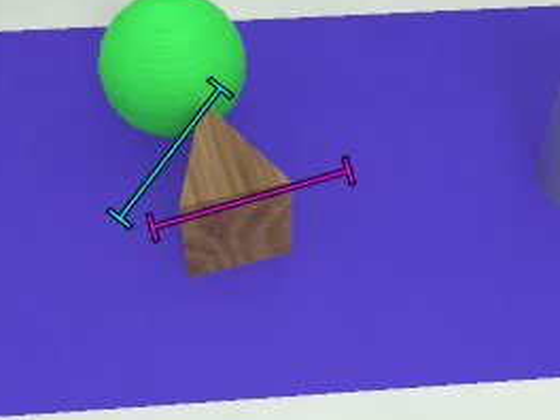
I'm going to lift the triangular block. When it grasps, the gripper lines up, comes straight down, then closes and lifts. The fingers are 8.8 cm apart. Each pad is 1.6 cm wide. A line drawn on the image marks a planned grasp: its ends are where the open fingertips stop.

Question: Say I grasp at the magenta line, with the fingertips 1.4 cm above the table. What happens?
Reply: It's held firmly, and lifts cleanly.
